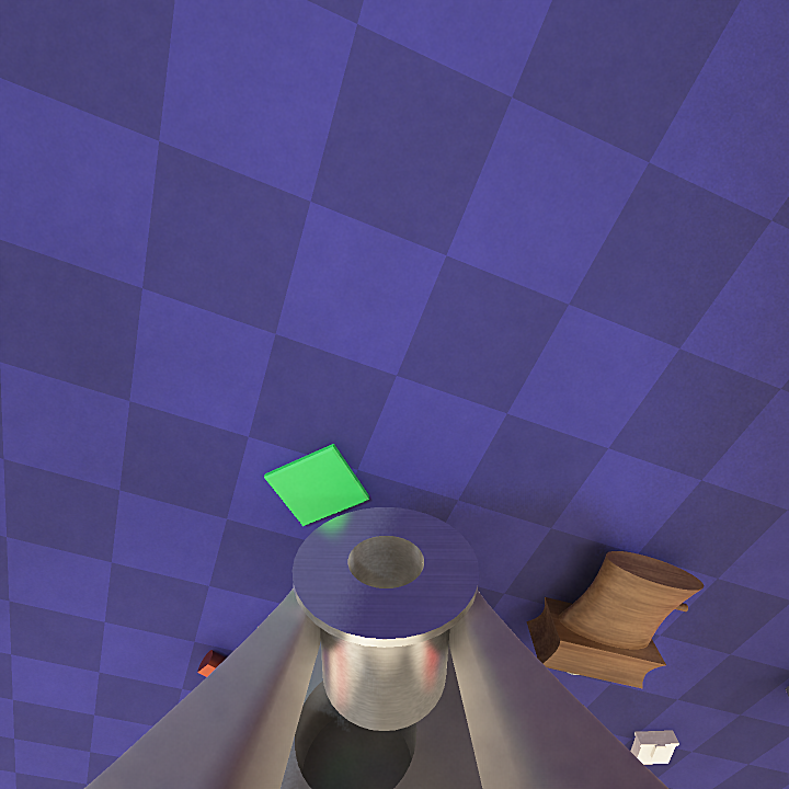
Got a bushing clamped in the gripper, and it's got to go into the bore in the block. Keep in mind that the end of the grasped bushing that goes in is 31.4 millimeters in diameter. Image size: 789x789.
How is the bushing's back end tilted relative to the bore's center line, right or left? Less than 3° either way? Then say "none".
none

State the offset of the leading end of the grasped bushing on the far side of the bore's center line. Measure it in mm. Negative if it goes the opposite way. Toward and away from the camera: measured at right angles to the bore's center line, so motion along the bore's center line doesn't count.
+0.5

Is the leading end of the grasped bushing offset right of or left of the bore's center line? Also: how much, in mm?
right, 7.7 mm

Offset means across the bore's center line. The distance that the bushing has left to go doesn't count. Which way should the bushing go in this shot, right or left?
It should go left.

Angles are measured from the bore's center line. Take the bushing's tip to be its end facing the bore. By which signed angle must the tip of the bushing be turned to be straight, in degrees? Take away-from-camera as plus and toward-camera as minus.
+8°
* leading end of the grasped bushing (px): [384, 665]
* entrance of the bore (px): [356, 728]
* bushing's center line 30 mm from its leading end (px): [386, 571]
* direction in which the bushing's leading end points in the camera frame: [-0.02, 0.94, 0.33]
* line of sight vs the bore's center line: 26°
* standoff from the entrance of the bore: 27.6 mm
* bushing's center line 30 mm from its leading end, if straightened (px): [386, 584]
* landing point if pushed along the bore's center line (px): [383, 724]
